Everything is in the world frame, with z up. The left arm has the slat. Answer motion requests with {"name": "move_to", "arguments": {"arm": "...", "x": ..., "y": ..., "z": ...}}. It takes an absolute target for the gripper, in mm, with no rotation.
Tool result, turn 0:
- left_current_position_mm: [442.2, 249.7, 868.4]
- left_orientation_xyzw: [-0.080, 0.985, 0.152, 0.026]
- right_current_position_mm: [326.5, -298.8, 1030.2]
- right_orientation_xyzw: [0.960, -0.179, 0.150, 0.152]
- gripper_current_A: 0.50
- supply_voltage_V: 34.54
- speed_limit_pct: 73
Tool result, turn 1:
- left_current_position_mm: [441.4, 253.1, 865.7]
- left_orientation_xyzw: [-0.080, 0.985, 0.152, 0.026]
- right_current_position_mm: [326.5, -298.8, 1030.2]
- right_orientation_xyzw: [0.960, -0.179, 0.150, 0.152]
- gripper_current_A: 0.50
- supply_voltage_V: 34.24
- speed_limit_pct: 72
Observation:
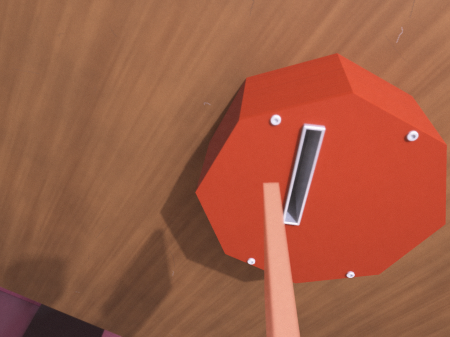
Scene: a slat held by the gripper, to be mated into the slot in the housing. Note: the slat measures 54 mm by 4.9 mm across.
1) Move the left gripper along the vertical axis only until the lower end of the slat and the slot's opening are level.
{"name": "move_to", "arguments": {"arm": "left", "x": 441.4, "y": 253.1, "z": 819.4}}

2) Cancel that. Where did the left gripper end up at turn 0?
[442.2, 249.7, 868.4]
